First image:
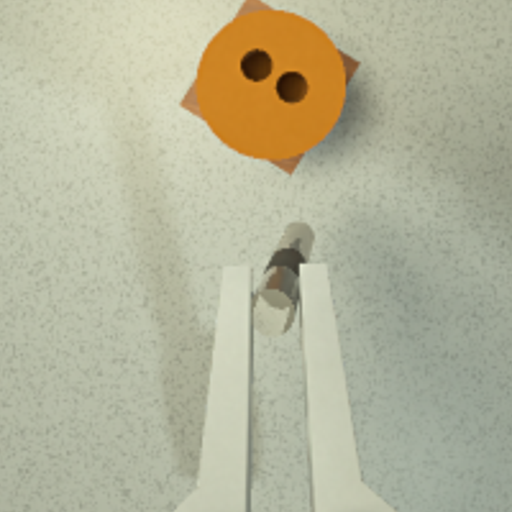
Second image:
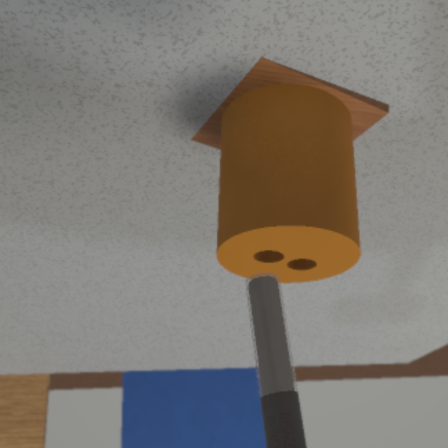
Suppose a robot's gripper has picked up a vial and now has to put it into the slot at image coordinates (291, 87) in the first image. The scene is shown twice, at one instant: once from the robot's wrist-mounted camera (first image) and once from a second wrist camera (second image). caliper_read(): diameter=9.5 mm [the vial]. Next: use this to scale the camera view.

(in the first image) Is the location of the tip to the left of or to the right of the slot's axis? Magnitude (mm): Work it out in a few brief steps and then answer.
Tip at [299, 236], slot at [291, 87]
Gap along the axis ≈ 25.6 mm
Pushed straight in, it lands at [295, 218]
Its miss has a component of 3.1 px right
Scale that way ≈ 2.94 px/mm
Offset = 3.1 / 2.94 = 1.1 mm
So: 1.1 mm right
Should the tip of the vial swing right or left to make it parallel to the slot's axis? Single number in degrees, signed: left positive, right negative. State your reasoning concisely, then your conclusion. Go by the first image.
Tip at [299, 236]
50 mm back along its center line: [279, 291]
If it were straight, that would be at [310, 291]
The difference has a component of 31.3 px left
At about 4.53 px/mm, that's 31.3 / 4.53 = 6.9 mm
Its back end leans asin(6.9 / 50) = 8° that way, so its tip points right
So: +8
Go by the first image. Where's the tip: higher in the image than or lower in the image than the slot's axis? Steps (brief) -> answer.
Tip at [299, 236], slot at [291, 87]
Gap along the axis ≈ 25.6 mm
Pushed straight in, it lands at [295, 218]
Its miss has a component of 131.2 px toward the bottom of the picture
Scale that way ≈ 2.96 px/mm
Offset = 131.2 / 2.96 = 44.3 mm
So: lower
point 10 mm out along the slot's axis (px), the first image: [293, 87]
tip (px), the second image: [262, 278]
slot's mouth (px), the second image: [268, 256]
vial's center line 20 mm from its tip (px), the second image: [272, 350]
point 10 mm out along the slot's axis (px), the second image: [268, 283]
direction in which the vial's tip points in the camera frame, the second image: [-0.16, -0.91, 0.39]
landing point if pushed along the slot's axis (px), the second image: [262, 195]
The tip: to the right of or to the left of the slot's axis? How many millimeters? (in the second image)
2.0 mm left
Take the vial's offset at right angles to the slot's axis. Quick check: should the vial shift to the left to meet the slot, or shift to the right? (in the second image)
It should shift to the right.
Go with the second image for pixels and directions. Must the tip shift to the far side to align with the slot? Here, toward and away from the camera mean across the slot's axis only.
yes
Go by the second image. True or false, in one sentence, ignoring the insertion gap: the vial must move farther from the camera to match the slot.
True, it must move farther from the camera.
